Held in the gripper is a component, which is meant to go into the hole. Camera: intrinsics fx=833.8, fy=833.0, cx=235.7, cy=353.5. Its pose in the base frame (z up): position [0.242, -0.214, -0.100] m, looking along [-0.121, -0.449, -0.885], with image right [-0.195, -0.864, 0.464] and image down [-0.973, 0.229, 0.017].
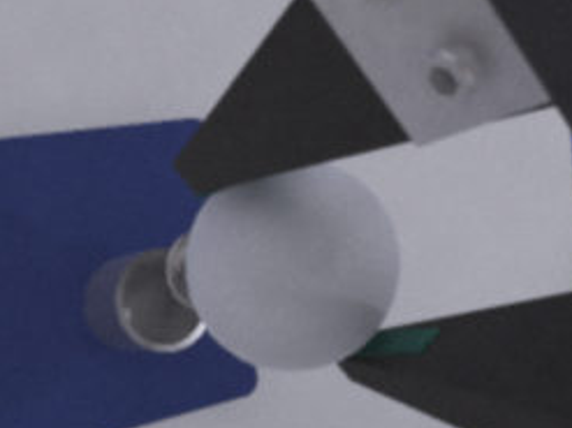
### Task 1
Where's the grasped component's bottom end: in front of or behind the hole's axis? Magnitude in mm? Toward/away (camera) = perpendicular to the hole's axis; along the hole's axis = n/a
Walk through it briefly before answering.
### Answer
Leading end at (203, 269), hole at (165, 300)
Gap along the axis ≈ 4.2 mm
Pushed straight in, it lands at (194, 271)
Its miss has a component of 33.5 px away from the viewer
Scale that way ≈ 4.46 px/mm
Offset = 33.5 / 4.46 = 7.5 mm
So: 7.5 mm behind

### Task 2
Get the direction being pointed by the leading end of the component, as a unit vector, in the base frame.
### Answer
[0.04, -0.07, -1.00]

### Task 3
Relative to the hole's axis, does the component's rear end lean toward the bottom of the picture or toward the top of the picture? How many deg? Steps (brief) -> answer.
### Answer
Leading end at (203, 269)
50 mm back along its center line: (332, 264)
If it were straight, that would be at (348, 245)
The difference has a component of 16.6 px toward the bottom of the picture
At about 6.77 px/mm, that's 16.6 / 6.77 = 2.5 mm
Its rear end leans asin(2.5 / 50) = 3° that way, so its leading end points toward the top of the picture
So: 3° down

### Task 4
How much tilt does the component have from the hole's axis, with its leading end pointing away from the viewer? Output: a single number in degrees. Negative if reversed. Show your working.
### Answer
Leading end at (203, 269)
50 mm back along its center line: (332, 264)
If it were straight, that would be at (348, 245)
The difference has a component of 17.3 px toward the viewer
At about 5.56 px/mm, that's 17.3 / 5.56 = 3.1 mm
Its rear end leans asin(3.1 / 50) = 4° that way, so its leading end points away from the viewer
So: 4

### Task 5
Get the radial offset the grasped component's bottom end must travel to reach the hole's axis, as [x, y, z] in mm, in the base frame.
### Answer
[-4.5, 7.8, 0.0]

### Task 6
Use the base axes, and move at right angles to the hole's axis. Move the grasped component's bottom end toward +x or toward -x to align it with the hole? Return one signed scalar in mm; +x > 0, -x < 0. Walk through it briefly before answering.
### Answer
Move toward the bottom of the picture ≈ 5.1 mm, along [-1.00, 0.07, 0.00]
Move away from the viewer ≈ -7.5 mm, along [-0.07, -1.00, 0.00]
x: 5.1 × -1.0 + -7.5 × -0.07 = -4.6 mm
So: -4.6

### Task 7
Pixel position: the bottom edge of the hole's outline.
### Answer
(171, 344)

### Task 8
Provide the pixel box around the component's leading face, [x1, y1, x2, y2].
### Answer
[167, 231, 238, 307]

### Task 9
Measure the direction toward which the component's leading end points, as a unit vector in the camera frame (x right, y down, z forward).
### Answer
[-0.42, -0.08, 0.91]

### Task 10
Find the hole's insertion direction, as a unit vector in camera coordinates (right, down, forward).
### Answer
[-0.46, -0.02, 0.89]

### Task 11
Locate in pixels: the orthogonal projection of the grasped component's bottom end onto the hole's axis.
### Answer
(173, 299)
